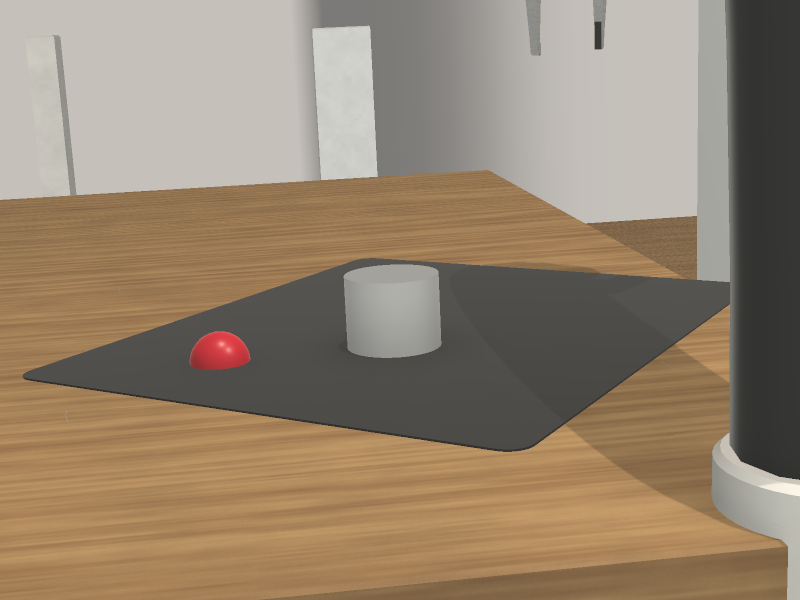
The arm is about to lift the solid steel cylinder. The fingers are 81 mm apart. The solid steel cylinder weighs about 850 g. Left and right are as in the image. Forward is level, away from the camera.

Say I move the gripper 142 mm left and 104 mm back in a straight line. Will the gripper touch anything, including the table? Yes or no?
No
